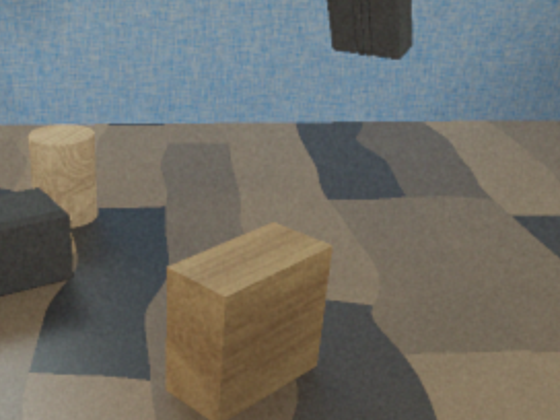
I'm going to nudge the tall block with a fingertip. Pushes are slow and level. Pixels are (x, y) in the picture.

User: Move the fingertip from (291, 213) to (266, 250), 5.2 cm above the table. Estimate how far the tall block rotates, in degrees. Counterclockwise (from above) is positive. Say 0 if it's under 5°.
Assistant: 0
